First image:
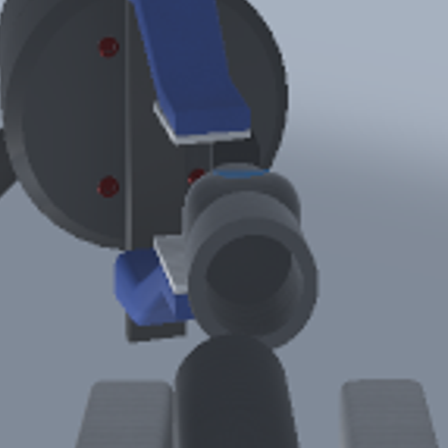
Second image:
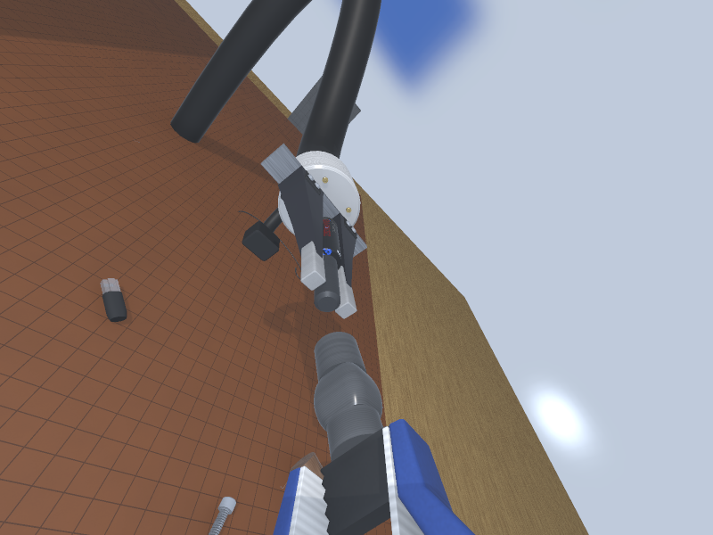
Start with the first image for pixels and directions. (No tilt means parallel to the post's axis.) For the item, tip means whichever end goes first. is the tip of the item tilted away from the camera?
no
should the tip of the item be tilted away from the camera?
yes
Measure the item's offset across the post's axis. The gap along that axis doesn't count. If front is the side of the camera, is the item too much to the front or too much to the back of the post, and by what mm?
Too much to the back, 0.8 mm.
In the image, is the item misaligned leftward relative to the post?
No
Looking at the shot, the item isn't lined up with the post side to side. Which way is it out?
Right
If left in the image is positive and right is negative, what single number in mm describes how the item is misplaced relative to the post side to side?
-4.8 mm
